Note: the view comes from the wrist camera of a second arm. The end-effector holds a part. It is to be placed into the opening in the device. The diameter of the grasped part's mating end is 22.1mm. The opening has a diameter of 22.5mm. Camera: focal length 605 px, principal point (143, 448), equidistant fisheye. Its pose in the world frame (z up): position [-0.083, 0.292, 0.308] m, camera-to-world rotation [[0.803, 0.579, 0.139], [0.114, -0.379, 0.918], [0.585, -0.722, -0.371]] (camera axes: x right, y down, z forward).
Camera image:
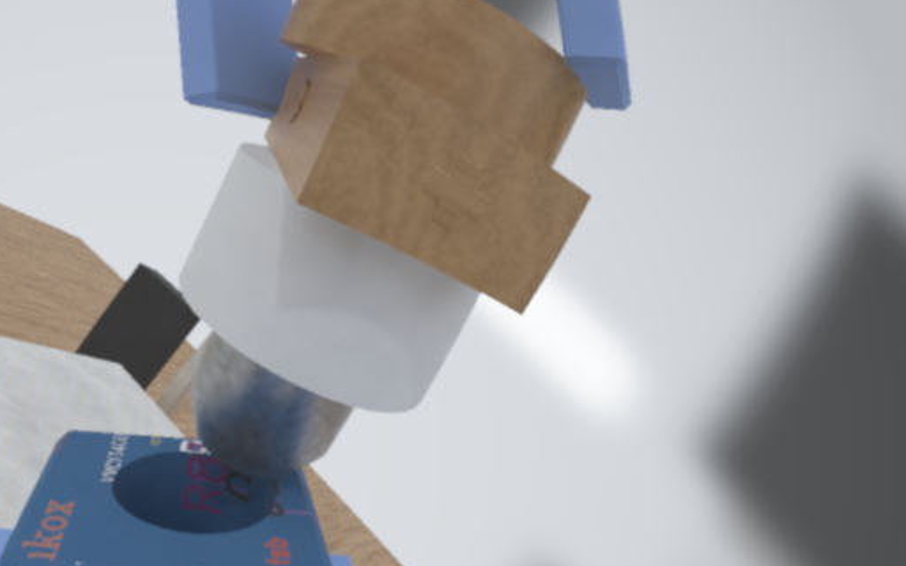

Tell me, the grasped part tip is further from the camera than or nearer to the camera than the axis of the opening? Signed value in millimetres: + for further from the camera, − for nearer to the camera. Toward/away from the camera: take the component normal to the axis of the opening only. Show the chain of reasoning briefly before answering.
Tip at (245, 440), opening at (194, 487)
Gap along the axis ≈ 3.4 mm
Pushed straight in, it lands at (242, 461)
Its miss has a component of 31.9 px further from the camera
Scale that way ≈ 3.25 px/mm
Offset = 31.9 / 3.25 = 9.8 mm
Answer: +9.8
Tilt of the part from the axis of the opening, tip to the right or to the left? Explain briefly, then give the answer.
Tip at (245, 440)
50 mm back along its center line: (407, 120)
If it were straight, that would be at (278, 87)
The difference has a component of 122.4 px to the right
At about 8.11 px/mm, that's 122.4 / 8.11 = 15.1 mm
Its tail end leans asin(15.1 / 50) = 18° that way, so its tip points to the left
Answer: Left
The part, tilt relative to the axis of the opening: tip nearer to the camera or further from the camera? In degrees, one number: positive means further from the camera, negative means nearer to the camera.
+11
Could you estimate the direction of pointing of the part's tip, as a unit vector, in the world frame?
[0.26, 0.24, -0.93]
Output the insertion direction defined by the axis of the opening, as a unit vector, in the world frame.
[0.55, 0.05, -0.84]
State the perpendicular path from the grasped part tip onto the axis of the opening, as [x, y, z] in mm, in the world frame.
[-5.5, -9.5, -4.2]
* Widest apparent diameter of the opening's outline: 165 px
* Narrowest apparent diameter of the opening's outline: 81 px
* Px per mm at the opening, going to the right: 7.4
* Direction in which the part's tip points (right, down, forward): [-0.31, 0.73, 0.60]
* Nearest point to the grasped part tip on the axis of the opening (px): (196, 466)
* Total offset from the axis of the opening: 11.7 mm
